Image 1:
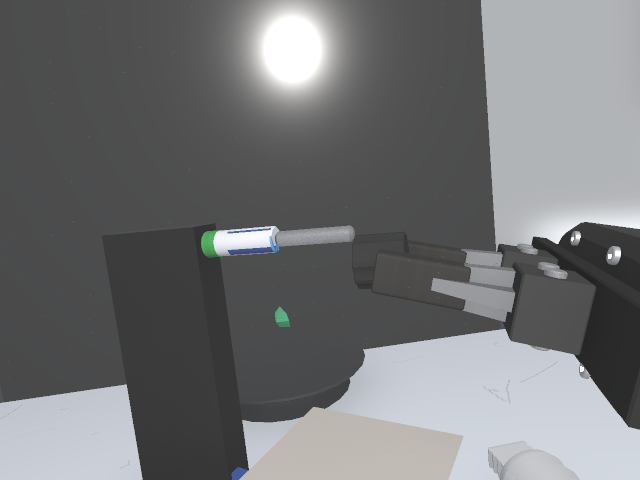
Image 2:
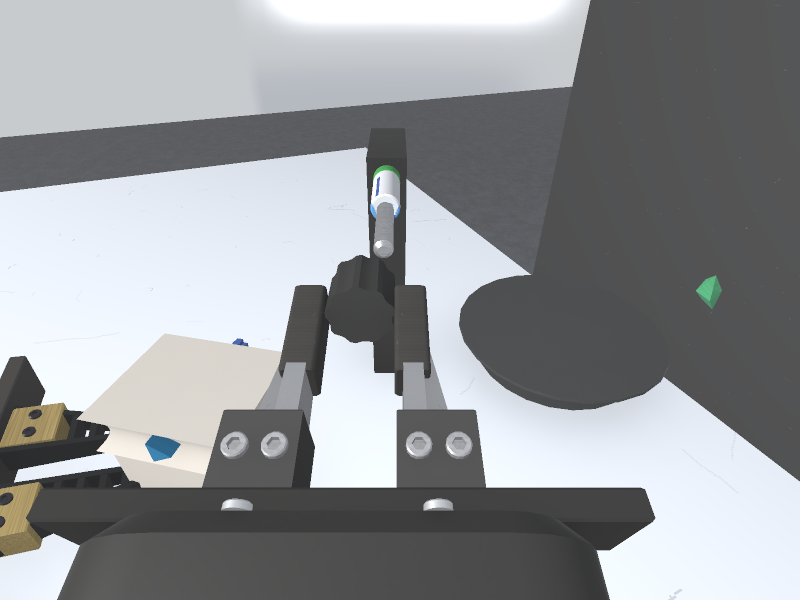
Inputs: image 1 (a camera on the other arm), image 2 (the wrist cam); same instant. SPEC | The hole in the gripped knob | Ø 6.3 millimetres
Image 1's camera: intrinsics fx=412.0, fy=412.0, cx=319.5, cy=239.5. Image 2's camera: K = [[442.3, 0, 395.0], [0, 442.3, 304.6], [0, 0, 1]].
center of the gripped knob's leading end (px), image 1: (357, 262)
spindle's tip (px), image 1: (354, 233)
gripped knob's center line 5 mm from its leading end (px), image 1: (371, 261)
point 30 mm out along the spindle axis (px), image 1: (438, 226)
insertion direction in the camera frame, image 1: [-0.95, 0.07, 0.30]
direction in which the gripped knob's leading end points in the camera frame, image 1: [-0.95, 0.07, 0.30]
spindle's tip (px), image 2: (383, 251)
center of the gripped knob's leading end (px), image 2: (363, 282)
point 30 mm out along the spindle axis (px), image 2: (380, 311)
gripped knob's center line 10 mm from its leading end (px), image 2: (361, 301)
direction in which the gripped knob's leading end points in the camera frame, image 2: [0.00, -0.58, 0.81]
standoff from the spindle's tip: 2 mm
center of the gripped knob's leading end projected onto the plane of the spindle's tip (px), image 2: (364, 279)
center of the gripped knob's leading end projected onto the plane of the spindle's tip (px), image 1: (353, 262)
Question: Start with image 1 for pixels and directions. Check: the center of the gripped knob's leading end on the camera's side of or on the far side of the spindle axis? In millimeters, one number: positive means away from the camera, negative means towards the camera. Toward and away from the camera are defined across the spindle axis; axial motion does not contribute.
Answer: -5
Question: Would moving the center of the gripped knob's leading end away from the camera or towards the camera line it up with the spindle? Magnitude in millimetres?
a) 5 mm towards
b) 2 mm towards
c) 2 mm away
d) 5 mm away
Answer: d
